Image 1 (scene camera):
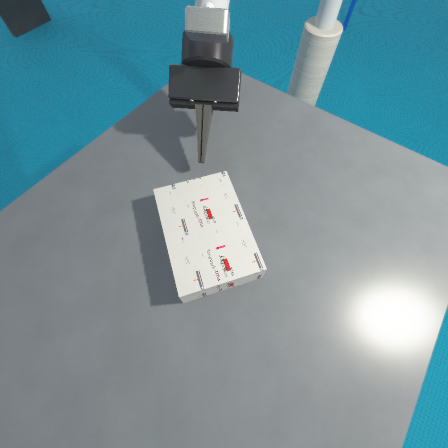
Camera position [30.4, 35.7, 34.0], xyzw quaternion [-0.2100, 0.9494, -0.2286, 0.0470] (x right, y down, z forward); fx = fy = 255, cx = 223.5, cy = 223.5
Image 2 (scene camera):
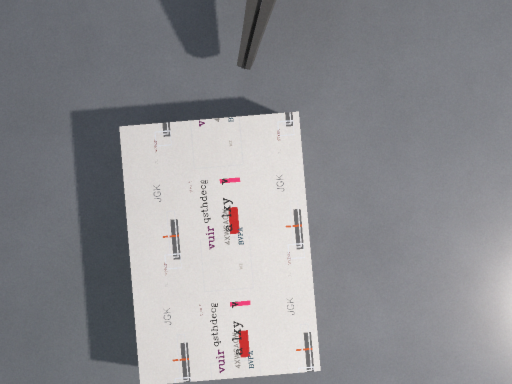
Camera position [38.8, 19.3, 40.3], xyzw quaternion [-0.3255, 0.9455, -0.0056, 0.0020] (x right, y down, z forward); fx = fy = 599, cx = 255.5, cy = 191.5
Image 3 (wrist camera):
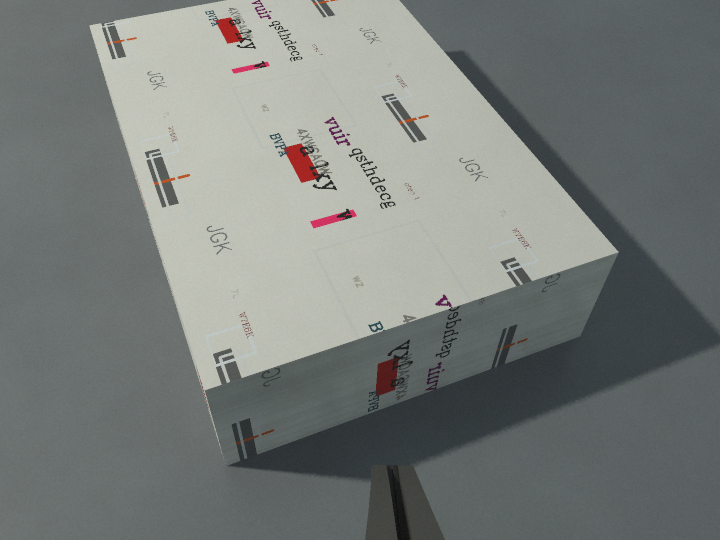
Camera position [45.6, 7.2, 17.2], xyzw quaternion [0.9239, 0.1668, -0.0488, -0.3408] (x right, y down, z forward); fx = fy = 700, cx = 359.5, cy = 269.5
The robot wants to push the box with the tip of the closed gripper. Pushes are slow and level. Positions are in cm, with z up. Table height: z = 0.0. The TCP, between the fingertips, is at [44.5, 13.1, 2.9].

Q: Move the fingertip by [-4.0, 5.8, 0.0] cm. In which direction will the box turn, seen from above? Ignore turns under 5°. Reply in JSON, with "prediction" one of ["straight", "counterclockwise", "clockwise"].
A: {"prediction": "straight"}

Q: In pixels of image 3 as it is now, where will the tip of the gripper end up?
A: [321, 249]

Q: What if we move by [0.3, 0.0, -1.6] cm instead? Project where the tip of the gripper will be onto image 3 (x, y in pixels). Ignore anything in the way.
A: [398, 524]

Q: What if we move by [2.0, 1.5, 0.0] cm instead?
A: [500, 462]
